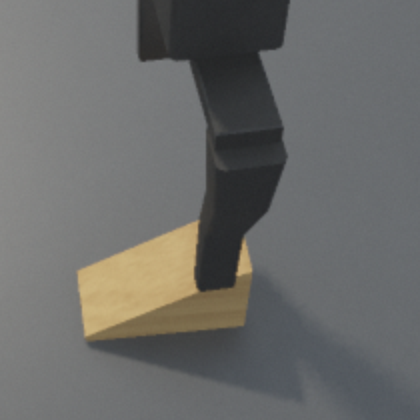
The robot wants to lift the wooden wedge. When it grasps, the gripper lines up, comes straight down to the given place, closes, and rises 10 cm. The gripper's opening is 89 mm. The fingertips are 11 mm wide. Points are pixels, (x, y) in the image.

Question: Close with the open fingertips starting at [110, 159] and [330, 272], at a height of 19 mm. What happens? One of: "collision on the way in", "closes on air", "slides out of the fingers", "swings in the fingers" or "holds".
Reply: slides out of the fingers
